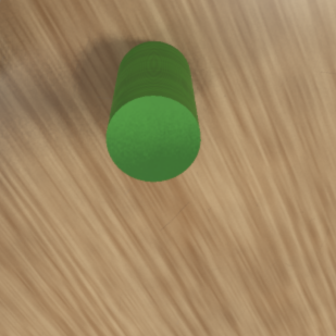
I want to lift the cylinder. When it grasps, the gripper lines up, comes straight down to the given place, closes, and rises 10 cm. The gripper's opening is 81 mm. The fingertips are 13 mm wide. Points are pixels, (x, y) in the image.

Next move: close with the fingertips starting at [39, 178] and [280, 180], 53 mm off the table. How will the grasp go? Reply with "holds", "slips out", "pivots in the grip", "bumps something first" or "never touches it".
slips out
